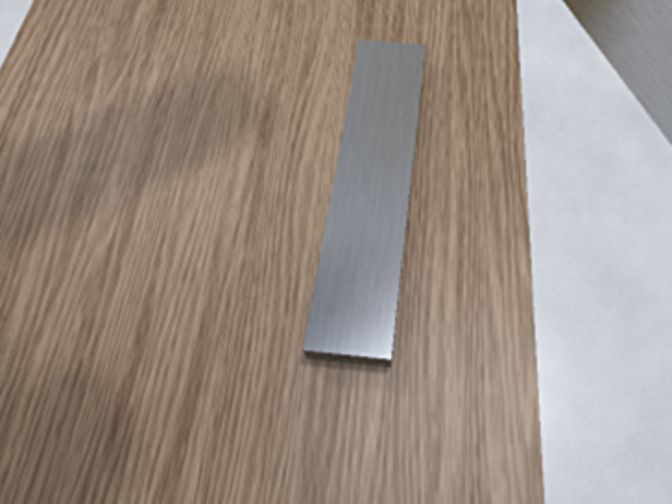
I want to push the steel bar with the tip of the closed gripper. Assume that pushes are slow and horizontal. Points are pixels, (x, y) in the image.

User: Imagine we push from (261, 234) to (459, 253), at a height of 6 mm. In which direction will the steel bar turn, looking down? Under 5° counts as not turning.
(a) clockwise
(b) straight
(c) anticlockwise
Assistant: c
